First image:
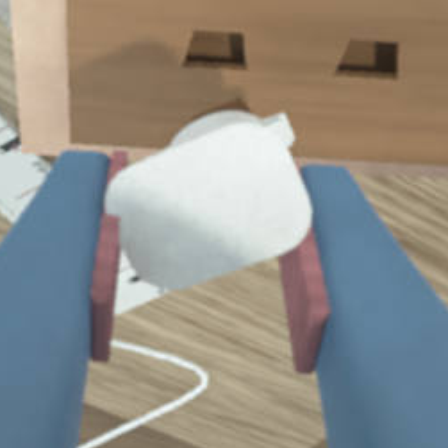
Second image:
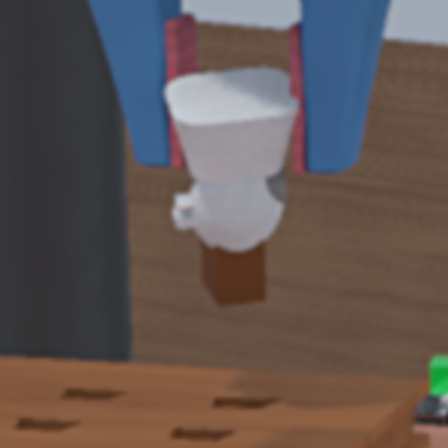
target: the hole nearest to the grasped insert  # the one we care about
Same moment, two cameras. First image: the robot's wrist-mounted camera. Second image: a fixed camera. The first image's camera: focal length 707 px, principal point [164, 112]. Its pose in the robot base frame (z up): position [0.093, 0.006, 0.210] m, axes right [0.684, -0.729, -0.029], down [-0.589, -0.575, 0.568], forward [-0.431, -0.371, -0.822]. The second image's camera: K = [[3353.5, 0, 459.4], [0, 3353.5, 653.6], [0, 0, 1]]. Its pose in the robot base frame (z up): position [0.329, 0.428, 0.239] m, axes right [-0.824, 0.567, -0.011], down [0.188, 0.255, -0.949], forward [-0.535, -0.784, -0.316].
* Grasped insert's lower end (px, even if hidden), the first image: [226, 125]
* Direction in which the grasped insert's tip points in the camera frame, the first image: [0.14, -0.21, 0.97]
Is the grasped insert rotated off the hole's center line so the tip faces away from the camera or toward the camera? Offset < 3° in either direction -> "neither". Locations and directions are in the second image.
Away
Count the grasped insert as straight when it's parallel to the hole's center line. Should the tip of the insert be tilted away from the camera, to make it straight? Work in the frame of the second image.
No
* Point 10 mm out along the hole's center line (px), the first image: [218, 81]
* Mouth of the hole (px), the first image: [216, 50]
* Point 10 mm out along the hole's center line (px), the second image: [240, 343]
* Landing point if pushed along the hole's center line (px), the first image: [221, 66]
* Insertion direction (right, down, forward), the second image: [0.01, 0.95, 0.32]
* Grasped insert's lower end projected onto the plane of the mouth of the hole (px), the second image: [241, 397]
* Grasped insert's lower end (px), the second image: [238, 293]
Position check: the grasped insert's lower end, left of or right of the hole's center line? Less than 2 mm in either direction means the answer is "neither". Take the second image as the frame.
neither
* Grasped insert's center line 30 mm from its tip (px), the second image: [233, 138]
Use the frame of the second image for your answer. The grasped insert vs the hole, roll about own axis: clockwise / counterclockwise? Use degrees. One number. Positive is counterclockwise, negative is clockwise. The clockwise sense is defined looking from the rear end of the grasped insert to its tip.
30
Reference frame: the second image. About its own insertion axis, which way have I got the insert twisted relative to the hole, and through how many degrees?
Counterclockwise, through 30 degrees.
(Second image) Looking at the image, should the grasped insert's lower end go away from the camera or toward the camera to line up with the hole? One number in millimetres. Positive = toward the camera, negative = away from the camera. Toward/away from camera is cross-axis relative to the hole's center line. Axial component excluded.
3.4
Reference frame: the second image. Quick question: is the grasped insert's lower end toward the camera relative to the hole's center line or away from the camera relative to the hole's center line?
Away
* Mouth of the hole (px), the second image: [242, 402]
